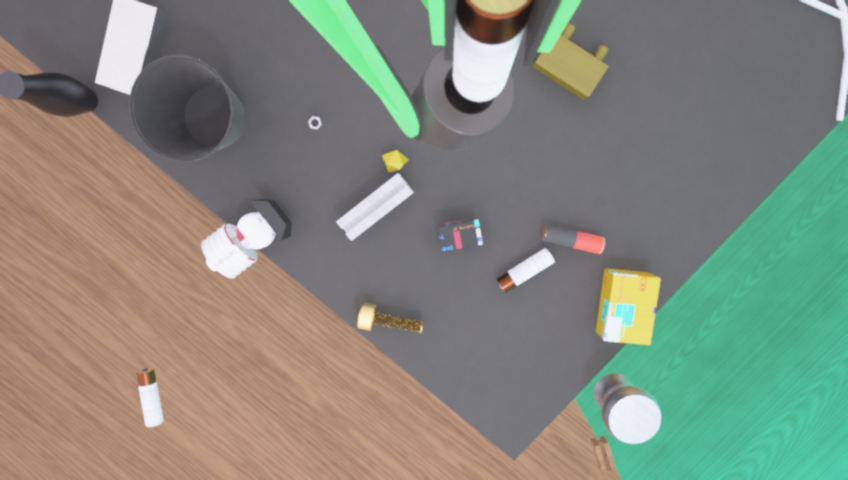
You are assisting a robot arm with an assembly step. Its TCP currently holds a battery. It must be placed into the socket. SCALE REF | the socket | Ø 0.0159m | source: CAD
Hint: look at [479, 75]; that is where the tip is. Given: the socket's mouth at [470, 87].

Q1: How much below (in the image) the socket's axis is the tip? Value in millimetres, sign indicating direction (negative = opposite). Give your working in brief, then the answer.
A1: Tip at [479, 75], socket at [470, 87]
Gap along the axis ≈ 13.3 mm
Pushed straight in, it lands at [467, 89]
Its miss has a component of 2.5 px down in the image
Scale that way ≈ 3.4 px/mm
Offset = 2.5 / 3.4 = 0.7 mm
=> 0.7

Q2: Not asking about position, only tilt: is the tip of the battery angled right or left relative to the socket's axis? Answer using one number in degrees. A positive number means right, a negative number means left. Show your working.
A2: Tip at [479, 75]
30 mm back along its center line: [489, 26]
If it were straight, that would be at [520, 29]
The difference has a component of 29.7 px left
At about 4.56 px/mm, that's 29.7 / 4.56 = 6.5 mm
Its back end leans asin(6.5 / 30) = 13° that way, so its tip points right
=> 13

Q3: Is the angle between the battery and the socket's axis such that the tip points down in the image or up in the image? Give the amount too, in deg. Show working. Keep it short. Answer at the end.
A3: Tip at [479, 75]
30 mm back along its center line: [489, 26]
If it were straight, that would be at [520, 29]
The difference has a component of 2.0 px up in the image
At about 4.76 px/mm, that's 2.0 / 4.76 = 0.4 mm
Its back end leans asin(0.4 / 30) = 1° that way, so its tip points down in the image
=> Down, 1°

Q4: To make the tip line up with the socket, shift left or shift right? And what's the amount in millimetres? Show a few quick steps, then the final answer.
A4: Tip at [479, 75], socket at [470, 87]
Gap along the axis ≈ 13.3 mm
Pushed straight in, it lands at [467, 89]
Its miss has a component of 3.4 px left
Scale that way ≈ 3.3 px/mm
Offset = 3.4 / 3.3 = 1.0 mm
=> Right, 1.0 mm

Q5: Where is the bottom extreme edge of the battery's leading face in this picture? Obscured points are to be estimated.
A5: [479, 101]

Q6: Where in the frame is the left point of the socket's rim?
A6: [444, 85]

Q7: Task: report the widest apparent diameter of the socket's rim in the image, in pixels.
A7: 55 px

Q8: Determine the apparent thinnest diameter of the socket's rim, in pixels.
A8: 51 px

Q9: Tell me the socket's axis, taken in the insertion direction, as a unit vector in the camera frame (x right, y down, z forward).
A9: [-0.19, 0.00, 0.98]

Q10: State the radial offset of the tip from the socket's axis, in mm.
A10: 1.3 mm
